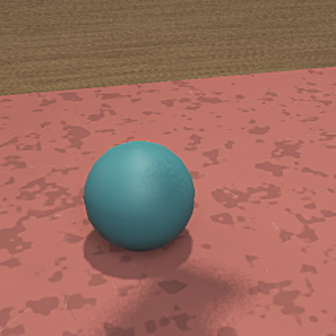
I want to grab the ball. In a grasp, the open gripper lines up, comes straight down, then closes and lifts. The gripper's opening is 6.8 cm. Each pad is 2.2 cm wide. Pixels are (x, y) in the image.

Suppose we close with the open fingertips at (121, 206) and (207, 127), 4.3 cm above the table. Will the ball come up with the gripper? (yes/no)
no
